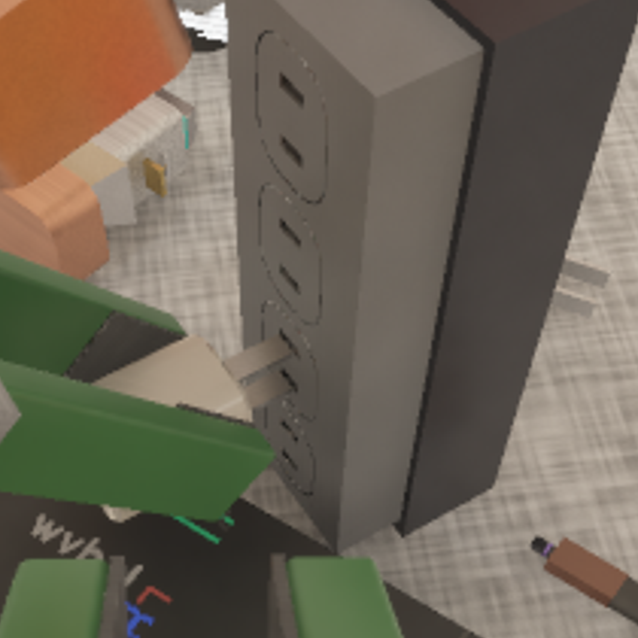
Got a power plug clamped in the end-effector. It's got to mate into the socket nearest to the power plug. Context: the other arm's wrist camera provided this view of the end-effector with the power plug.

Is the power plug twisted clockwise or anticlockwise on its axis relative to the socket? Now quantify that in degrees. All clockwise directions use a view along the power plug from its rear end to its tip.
0.0°
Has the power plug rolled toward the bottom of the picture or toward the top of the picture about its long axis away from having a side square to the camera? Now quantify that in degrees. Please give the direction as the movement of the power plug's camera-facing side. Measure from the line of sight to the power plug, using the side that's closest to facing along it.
up, 34.6°
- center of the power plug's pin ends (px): [287, 362]
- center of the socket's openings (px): [289, 361]
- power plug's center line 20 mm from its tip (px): [211, 400]
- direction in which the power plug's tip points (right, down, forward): [0.86, -0.46, 0.21]
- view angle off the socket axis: 70.3°
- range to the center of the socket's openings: 25.1 cm
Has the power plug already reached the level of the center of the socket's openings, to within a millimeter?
yes
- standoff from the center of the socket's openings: 0.5 mm
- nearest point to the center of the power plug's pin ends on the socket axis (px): [287, 363]
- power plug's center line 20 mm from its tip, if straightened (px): [211, 400]
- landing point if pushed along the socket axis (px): [289, 361]
